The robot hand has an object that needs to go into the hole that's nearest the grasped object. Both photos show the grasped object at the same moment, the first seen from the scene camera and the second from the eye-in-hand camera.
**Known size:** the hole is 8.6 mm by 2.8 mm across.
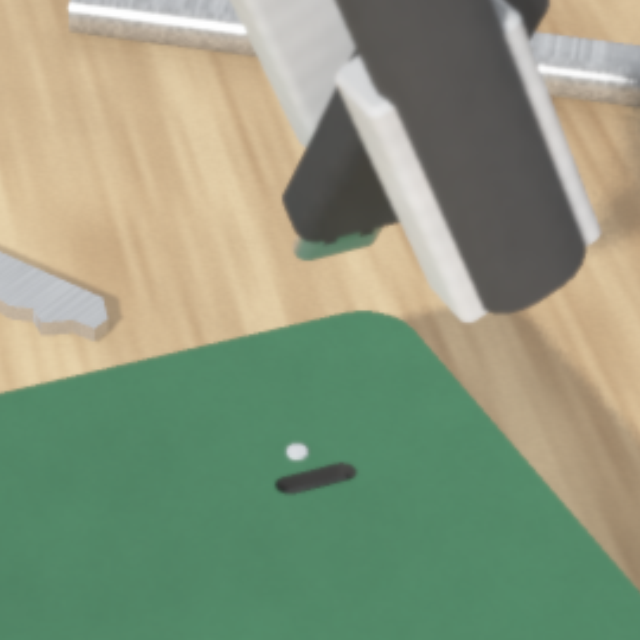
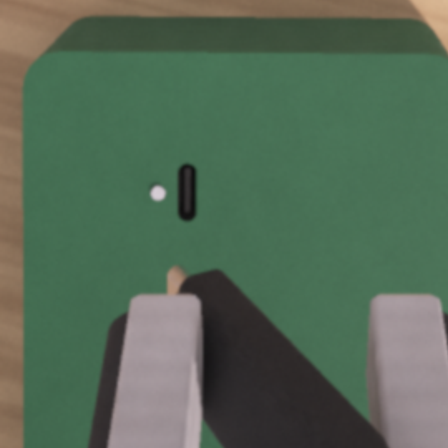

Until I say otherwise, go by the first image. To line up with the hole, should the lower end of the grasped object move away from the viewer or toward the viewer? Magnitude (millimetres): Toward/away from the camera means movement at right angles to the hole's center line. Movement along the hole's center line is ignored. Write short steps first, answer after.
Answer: The first image: tip at (333, 243), hole at (316, 478)
The second image: tip at (176, 298), hole at (187, 192)
Let g be the gap along the axis, d the offset away from the first image's camera, and s the offset to the right in the first image
s ≈ -0.2 mm
In the first image it looks 21.2 mm out along the axis: 0.79 g + 0.62 d = 21.2
In the second image it looks 1.8 mm across the axis (right is positive): -0.96 d + 0.27 s = 1.8
Solving: g = 28.4 mm, d = -1.9 mm
Final answer: away, 1.9 mm
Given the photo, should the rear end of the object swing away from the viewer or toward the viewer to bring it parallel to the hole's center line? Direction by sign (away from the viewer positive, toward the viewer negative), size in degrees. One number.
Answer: 26
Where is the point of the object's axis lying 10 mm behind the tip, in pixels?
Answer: (364, 187)
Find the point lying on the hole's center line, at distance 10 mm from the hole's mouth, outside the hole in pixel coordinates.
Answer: (323, 395)
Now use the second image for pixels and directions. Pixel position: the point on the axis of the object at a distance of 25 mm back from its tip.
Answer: (277, 420)
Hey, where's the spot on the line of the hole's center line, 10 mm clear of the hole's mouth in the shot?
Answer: (179, 221)
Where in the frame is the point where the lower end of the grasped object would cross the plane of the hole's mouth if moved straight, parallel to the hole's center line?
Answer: (198, 200)
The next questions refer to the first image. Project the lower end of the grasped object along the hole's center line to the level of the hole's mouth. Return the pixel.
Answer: (312, 490)
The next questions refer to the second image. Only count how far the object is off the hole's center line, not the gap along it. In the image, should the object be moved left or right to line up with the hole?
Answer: Left
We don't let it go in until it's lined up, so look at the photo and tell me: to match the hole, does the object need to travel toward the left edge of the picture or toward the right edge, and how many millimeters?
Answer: Toward the left edge, 1.8 mm
